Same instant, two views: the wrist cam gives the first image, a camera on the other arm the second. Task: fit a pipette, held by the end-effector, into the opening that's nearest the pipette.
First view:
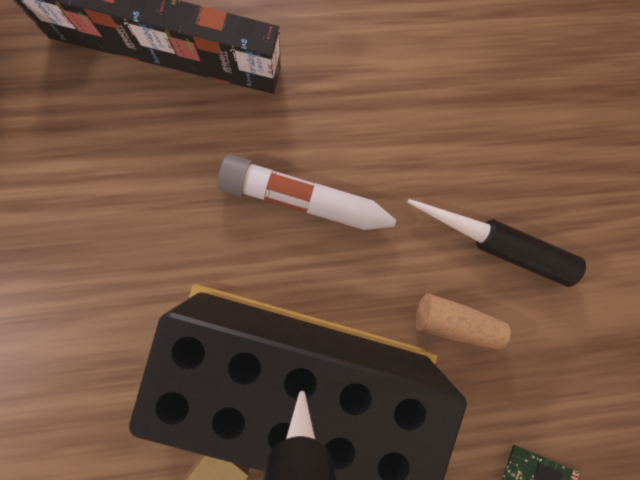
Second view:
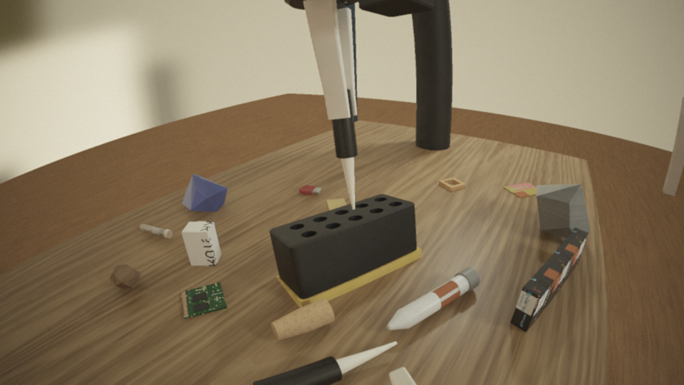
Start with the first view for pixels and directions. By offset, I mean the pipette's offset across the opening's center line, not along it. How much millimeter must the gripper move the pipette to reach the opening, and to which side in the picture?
0.8 mm to the left
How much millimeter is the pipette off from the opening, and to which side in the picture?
0.8 mm to the right
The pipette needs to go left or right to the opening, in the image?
Left
